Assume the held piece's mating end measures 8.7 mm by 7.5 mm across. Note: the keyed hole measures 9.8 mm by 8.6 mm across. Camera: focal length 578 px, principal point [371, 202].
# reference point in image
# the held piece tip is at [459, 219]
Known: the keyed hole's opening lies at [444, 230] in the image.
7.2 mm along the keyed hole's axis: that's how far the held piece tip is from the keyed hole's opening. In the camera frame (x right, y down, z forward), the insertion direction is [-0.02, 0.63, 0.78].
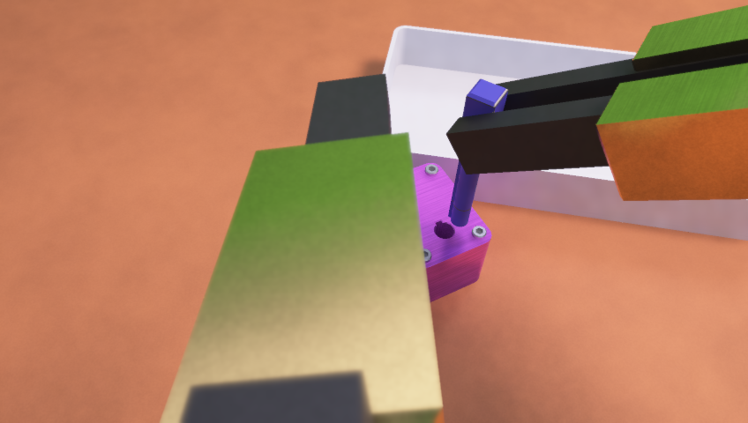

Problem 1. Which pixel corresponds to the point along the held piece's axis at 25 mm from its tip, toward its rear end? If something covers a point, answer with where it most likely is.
[467, 181]
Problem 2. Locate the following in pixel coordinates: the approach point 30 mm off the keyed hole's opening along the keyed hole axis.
[453, 185]
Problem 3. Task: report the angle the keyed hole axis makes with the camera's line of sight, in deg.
37
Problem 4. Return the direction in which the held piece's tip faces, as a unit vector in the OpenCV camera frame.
[-0.02, 0.63, 0.78]
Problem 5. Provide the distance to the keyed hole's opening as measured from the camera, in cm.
25.4 cm
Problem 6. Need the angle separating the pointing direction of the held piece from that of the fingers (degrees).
55
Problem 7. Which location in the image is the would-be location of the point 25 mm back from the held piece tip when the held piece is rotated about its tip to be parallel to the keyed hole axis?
[467, 181]
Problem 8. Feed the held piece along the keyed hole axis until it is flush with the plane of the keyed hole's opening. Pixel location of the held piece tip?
[457, 229]
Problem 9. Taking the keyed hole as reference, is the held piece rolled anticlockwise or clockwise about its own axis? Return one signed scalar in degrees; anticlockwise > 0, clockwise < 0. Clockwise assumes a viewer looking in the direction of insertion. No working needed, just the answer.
31
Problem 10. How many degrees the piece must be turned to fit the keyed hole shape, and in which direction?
31° clockwise
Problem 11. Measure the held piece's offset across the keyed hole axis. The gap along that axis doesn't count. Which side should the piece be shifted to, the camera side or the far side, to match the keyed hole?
The camera side, 1.7 mm.
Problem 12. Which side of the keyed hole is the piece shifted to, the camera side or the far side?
The far side, 1.7 mm.
